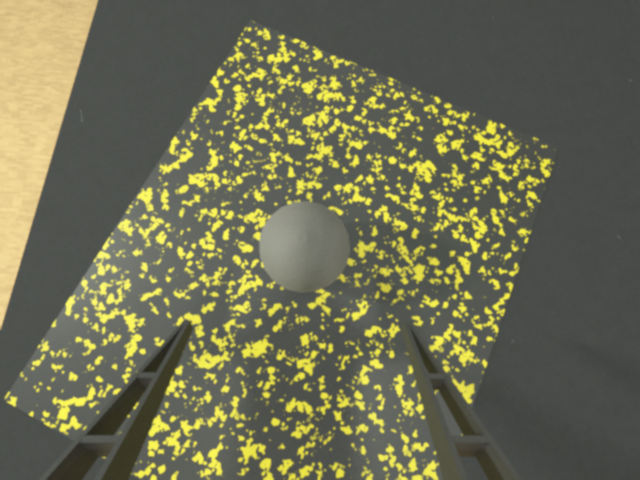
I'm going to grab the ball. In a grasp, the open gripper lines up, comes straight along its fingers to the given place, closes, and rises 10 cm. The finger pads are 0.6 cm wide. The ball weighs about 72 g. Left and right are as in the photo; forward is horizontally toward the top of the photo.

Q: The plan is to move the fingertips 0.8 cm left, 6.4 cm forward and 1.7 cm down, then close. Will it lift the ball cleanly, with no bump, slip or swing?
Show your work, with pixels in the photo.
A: Open fingertips: (202, 212) and (375, 214)
Their height above the table: 5.2 cm
Way in: clear.
The fingers overlap it by 1.5 cm from their tips.
They meet a corner or a slope.
That's too steep for friction to hold.
Answer: No

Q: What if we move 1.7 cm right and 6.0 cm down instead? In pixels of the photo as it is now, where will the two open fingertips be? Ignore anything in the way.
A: (254, 313) and (399, 314)

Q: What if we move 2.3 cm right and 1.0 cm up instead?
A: (231, 327) and (458, 328)

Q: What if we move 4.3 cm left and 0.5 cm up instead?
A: (97, 325) and (317, 326)

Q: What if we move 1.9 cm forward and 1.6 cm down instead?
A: (208, 285) and (391, 286)

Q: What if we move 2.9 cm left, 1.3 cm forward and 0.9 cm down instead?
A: (148, 296) and (343, 297)

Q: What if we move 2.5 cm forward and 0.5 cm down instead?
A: (200, 274) and (396, 275)

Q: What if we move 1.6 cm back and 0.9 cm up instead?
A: (179, 362) and (410, 363)
